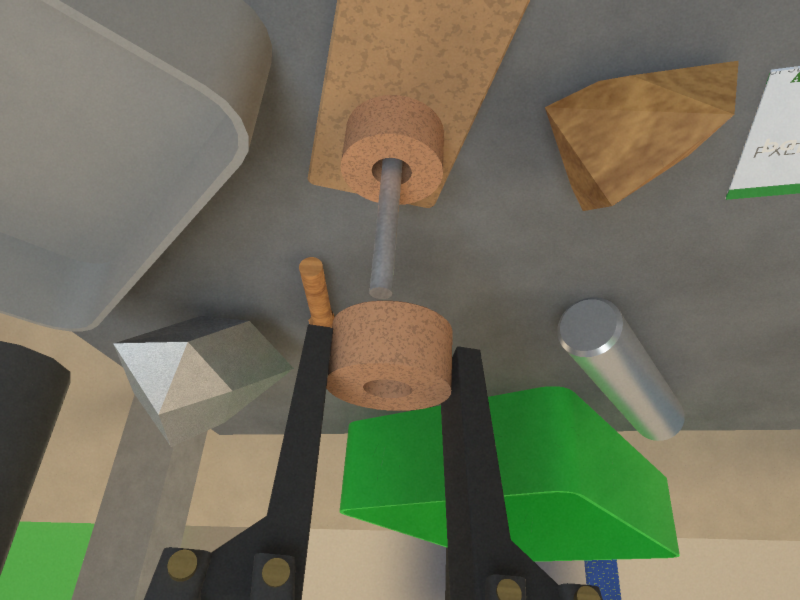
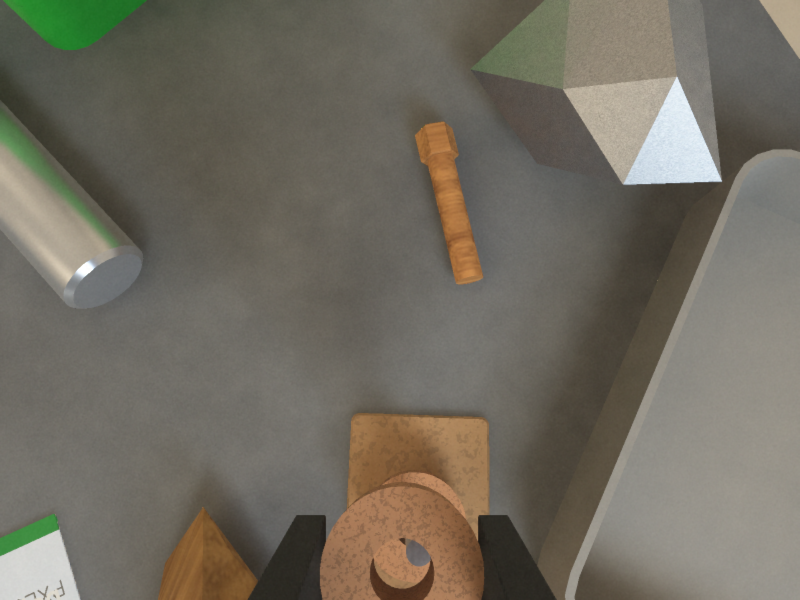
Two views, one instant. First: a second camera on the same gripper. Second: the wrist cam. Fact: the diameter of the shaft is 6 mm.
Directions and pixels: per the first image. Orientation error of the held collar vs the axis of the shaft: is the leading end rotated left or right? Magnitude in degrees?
Right, 0.1 deg

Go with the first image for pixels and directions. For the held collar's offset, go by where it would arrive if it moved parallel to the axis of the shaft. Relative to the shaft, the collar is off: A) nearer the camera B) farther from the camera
B

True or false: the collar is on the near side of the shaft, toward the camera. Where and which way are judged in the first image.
False

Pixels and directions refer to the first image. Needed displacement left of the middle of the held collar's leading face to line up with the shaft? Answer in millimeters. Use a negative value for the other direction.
3.8

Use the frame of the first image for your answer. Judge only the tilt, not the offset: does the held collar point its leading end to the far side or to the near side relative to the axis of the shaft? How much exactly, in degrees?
Near side, 0.7 deg
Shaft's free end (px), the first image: [380, 293]
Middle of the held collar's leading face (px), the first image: [392, 329]
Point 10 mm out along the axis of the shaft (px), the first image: [377, 326]
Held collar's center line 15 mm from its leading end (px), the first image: [388, 384]
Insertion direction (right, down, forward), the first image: [0.06, -0.85, 0.52]
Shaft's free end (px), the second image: [419, 552]
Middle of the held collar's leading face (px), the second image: [402, 557]
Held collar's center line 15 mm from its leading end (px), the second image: [402, 571]
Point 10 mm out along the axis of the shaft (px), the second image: [420, 560]
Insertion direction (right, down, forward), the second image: [0.00, 0.24, 0.97]
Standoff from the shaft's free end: 9.8 mm
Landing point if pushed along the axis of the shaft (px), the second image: [402, 549]
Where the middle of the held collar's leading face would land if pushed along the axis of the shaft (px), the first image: [394, 296]

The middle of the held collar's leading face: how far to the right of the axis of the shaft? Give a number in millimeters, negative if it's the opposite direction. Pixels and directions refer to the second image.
-3.9

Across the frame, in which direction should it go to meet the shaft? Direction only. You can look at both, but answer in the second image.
right

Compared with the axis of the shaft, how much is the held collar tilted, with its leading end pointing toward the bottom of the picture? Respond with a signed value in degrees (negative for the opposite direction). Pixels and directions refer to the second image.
0.7

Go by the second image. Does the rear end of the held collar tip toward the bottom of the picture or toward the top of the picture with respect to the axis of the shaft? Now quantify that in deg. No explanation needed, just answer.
Up, 0.7 deg
